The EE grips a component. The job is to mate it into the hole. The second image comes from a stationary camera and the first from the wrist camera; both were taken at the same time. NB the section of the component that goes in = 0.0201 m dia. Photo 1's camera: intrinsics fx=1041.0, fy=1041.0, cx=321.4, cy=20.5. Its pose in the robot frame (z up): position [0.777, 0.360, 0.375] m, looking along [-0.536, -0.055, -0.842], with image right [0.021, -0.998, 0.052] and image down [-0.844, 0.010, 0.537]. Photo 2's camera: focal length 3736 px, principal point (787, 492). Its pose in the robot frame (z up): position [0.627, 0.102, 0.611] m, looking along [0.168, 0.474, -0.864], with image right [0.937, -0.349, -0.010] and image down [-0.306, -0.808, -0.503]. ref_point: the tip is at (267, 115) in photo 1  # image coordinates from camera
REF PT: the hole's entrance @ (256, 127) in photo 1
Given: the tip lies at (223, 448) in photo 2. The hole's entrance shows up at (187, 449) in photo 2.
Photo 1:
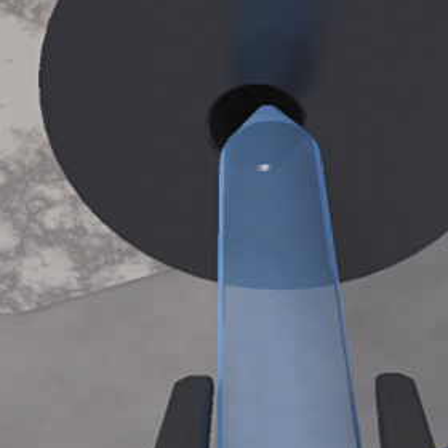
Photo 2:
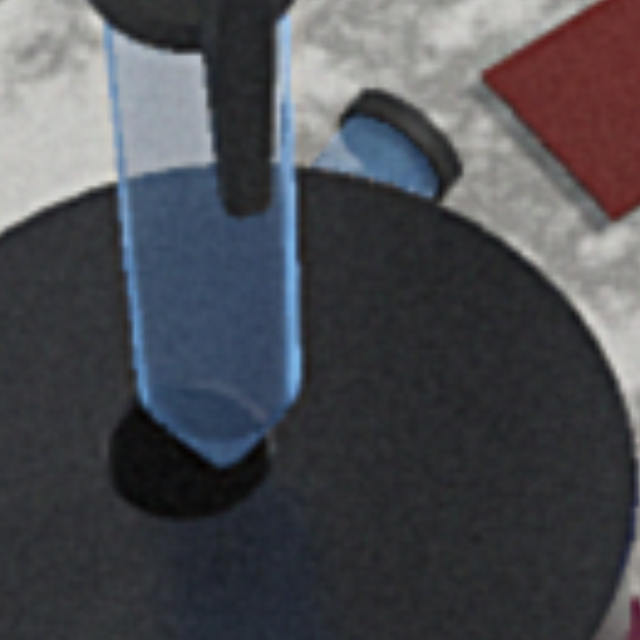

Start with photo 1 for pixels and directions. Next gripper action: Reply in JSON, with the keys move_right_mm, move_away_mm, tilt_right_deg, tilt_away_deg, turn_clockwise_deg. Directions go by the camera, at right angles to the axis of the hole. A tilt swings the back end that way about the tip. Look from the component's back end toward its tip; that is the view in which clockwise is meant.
{"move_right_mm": -2.2, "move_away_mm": 4.3, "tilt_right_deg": -3, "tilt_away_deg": 0, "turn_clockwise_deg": 0}
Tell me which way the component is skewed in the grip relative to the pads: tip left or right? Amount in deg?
left, 3 degrees
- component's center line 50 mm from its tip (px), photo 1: (277, 271)
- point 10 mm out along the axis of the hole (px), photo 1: (255, 153)
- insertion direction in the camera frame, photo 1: [-0.03, -0.45, 0.89]
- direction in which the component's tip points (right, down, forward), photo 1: [-0.08, -0.45, 0.89]
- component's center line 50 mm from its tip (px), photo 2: (209, 226)
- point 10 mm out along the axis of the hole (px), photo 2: (183, 404)
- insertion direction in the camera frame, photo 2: [-0.08, 0.55, 0.83]
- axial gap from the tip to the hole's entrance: 1.7 mm
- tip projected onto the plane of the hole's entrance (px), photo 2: (224, 455)
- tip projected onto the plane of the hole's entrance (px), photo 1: (267, 111)
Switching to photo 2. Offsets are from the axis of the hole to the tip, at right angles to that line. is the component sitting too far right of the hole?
yes
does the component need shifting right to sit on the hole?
no
